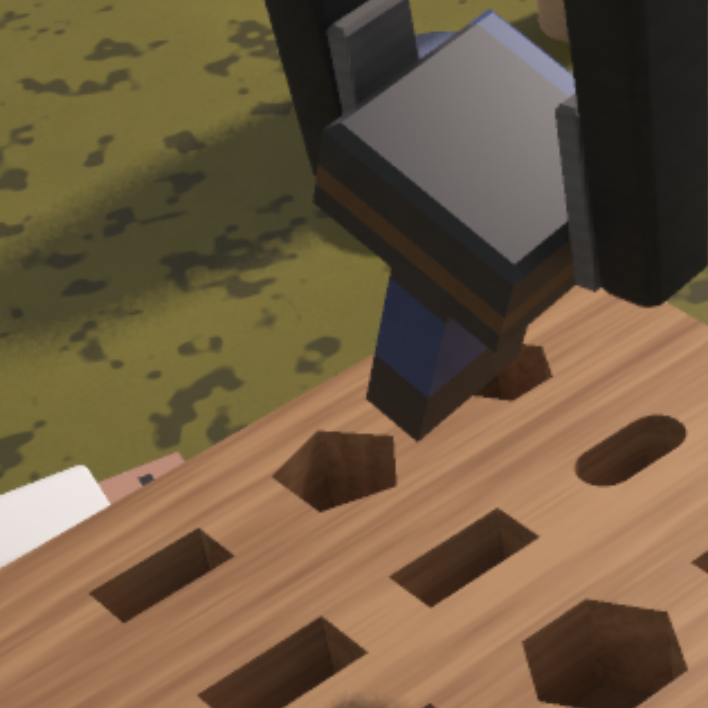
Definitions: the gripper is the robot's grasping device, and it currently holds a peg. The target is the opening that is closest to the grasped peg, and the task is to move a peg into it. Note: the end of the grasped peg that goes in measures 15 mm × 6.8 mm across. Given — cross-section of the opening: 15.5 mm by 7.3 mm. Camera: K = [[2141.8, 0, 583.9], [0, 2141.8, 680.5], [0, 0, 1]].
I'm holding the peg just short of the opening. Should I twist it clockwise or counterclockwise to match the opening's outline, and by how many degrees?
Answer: Clockwise, 9 degrees.
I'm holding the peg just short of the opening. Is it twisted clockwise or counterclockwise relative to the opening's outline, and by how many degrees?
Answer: Counterclockwise, 9 degrees.
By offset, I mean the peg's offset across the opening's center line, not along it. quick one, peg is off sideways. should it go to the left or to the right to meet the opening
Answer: to the left
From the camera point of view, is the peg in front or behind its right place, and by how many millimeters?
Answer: In front, 5.3 mm
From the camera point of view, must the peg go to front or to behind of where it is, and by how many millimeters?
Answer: To behind, 5.3 mm
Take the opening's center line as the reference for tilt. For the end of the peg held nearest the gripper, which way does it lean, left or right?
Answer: right
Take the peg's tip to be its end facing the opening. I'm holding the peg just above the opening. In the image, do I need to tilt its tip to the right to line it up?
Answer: Yes
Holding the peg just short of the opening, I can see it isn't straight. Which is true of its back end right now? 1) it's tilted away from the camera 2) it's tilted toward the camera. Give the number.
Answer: 2
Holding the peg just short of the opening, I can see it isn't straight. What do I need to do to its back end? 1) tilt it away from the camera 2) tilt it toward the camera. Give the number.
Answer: 1
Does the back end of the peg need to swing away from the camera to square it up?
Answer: Yes
